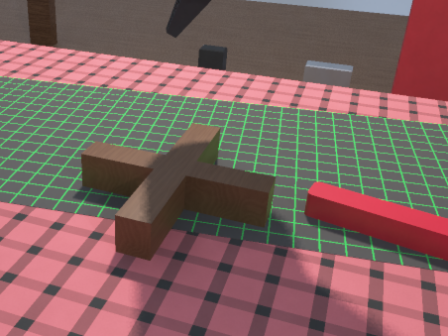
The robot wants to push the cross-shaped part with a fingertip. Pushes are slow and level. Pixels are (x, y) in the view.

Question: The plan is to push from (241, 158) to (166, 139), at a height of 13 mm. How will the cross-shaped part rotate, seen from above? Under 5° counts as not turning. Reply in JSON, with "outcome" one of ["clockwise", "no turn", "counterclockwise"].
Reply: {"outcome": "counterclockwise"}
